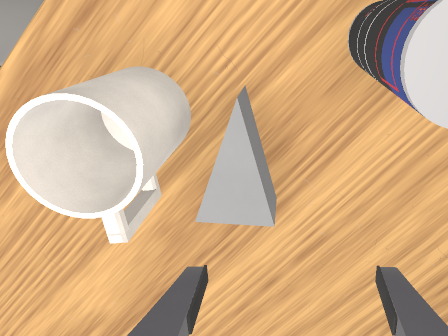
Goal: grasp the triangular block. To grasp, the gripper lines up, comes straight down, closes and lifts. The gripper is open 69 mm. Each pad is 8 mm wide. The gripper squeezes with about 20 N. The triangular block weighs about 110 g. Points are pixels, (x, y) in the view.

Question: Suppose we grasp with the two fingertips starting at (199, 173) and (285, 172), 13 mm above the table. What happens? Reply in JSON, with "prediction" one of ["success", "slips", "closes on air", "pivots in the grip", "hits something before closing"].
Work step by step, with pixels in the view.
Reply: Way in: clear.
The fingers overlap it by 29 mm from their tips.
Width at the pads: 43 mm
Once gripped, the pads press on it about 15° from head-on.
Weight: about 110 g
Center of mass: (239, 172), 4 mm horizontally from the middle of where it's gripped
The pads can hold that.
Answer: {"prediction": "success"}
